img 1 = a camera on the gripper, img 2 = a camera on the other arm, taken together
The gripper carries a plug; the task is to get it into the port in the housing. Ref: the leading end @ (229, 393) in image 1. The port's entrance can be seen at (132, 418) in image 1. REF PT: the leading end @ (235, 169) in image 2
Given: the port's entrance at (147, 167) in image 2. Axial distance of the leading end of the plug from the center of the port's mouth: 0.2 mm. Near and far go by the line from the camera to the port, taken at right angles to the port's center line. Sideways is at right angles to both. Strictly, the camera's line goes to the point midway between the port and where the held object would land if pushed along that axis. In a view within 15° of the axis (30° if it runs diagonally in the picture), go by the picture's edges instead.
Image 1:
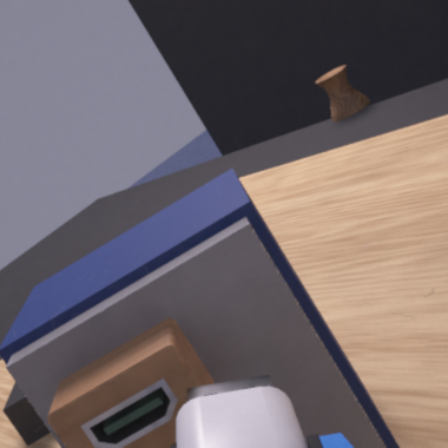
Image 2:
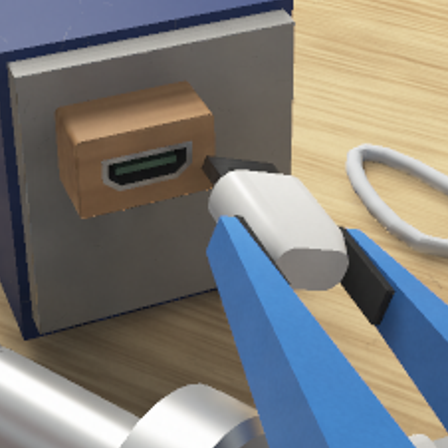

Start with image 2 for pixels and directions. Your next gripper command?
Roll the plug 22° anticlockwise, as seen from its rear end. Shift the plug 12.6 mm to the left and 11.5 mm toward the viewer. Then guide it straight in.
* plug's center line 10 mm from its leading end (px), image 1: (235, 423)
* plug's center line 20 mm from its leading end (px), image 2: (281, 231)
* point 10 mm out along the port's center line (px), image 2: (167, 198)
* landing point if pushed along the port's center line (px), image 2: (234, 168)
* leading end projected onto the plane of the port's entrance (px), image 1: (229, 392)
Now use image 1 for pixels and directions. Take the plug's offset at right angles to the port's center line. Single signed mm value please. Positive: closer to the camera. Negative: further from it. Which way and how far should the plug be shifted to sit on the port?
-4.2
